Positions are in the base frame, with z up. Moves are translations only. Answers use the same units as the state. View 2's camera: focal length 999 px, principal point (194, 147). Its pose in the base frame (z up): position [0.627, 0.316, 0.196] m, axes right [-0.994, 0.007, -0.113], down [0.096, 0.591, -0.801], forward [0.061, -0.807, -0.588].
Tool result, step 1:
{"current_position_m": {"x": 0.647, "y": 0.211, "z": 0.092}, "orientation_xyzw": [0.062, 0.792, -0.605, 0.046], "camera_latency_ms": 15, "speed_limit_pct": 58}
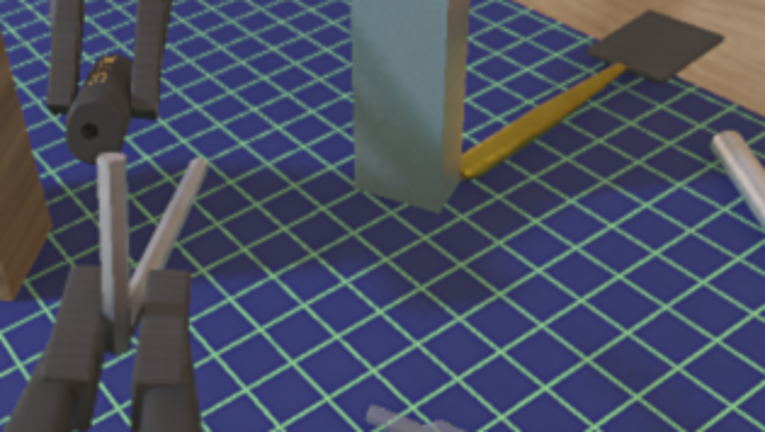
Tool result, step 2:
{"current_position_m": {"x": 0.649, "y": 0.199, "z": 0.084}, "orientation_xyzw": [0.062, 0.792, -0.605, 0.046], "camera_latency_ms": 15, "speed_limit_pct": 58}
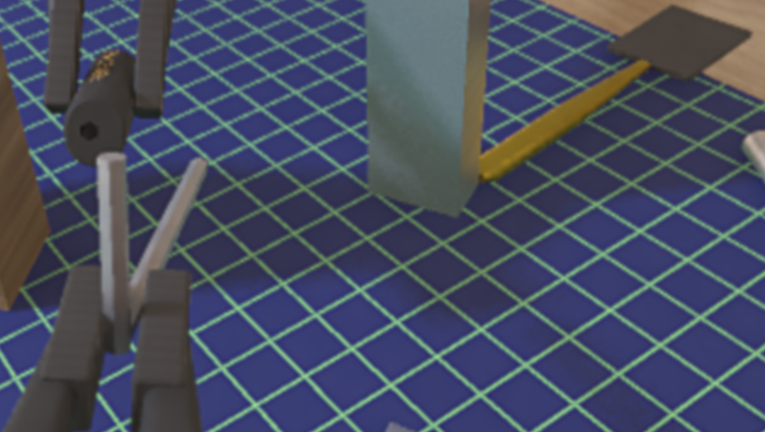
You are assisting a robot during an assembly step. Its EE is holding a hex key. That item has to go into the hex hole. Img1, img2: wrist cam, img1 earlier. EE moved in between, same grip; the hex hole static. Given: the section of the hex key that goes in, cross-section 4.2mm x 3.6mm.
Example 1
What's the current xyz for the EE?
{"x": 0.649, "y": 0.199, "z": 0.084}
